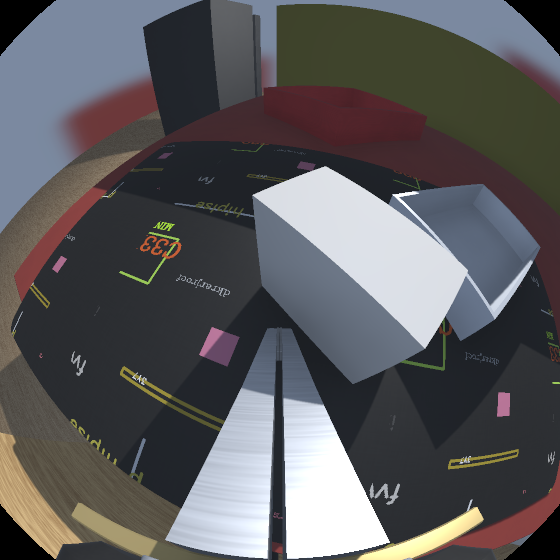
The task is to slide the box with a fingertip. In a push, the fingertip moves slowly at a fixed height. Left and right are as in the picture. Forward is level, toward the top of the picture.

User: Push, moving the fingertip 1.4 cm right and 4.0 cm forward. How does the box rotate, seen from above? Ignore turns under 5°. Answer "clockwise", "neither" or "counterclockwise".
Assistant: clockwise

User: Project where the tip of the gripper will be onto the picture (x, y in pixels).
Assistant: [299, 277]

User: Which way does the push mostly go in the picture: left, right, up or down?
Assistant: up

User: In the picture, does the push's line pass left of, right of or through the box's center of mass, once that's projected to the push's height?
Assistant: Left of it
